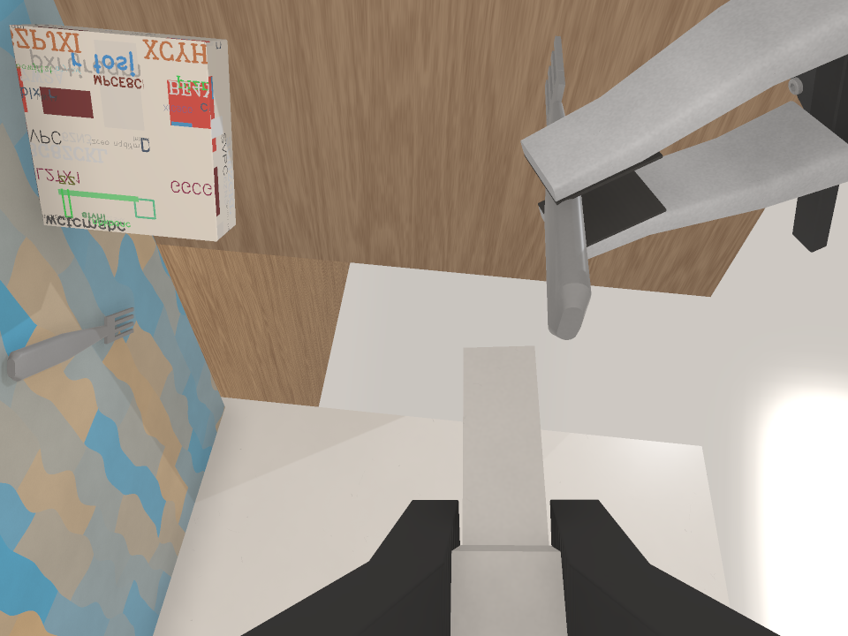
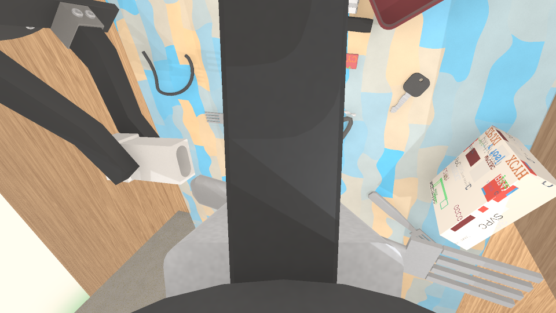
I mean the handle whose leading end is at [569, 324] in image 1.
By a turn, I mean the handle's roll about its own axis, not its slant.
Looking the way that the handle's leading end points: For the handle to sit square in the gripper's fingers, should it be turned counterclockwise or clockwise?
clockwise

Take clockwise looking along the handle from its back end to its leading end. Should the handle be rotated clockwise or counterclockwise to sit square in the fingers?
clockwise

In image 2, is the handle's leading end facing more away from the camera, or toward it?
away
